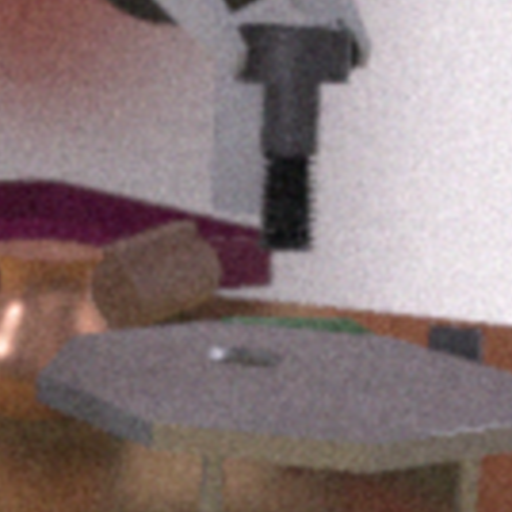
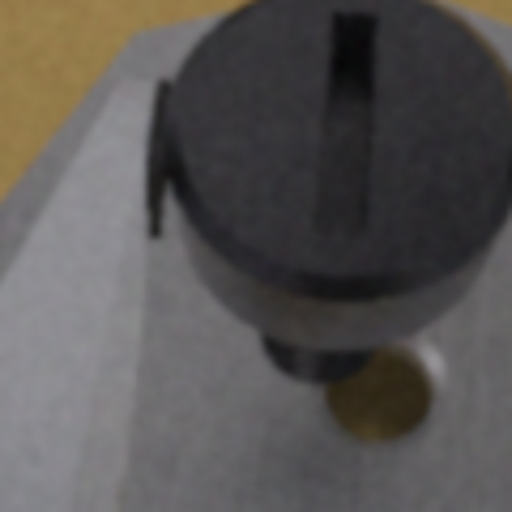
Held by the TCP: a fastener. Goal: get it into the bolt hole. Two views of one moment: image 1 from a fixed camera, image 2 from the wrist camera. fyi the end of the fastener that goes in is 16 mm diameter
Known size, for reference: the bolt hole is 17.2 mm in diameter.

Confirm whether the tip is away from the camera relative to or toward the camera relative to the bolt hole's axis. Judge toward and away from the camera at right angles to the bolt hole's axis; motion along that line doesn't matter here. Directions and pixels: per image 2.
toward
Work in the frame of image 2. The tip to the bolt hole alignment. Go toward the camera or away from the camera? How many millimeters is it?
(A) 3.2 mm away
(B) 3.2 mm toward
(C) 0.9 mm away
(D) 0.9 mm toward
A
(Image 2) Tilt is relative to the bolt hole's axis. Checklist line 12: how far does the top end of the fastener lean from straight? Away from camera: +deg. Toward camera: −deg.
-4.0°
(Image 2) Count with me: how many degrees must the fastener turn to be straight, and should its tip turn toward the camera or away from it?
4.0 degrees, toward the camera.
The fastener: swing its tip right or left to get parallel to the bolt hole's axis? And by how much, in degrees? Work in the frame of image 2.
0.9° right
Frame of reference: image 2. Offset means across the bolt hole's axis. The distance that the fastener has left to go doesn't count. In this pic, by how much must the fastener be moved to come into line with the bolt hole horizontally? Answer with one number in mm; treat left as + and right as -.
-9.8 mm
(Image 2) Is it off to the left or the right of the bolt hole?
left
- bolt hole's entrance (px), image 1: (245, 356)
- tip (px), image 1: (286, 249)
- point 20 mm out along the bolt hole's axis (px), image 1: (249, 283)
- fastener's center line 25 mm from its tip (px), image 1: (289, 155)
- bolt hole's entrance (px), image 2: (380, 387)
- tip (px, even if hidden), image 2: (320, 330)
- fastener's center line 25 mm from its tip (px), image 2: (329, 266)
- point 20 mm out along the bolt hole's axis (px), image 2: (393, 344)
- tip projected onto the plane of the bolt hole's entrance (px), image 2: (313, 395)
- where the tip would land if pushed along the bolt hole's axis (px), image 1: (279, 355)
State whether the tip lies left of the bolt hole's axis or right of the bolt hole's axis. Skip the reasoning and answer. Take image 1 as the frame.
right
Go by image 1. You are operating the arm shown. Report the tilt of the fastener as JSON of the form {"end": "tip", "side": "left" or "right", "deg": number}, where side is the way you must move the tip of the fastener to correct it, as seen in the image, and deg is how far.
{"end": "tip", "side": "left", "deg": 1.7}
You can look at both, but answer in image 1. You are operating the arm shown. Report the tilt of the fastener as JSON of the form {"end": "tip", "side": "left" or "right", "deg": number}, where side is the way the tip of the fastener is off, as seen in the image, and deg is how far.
{"end": "tip", "side": "right", "deg": 1.7}
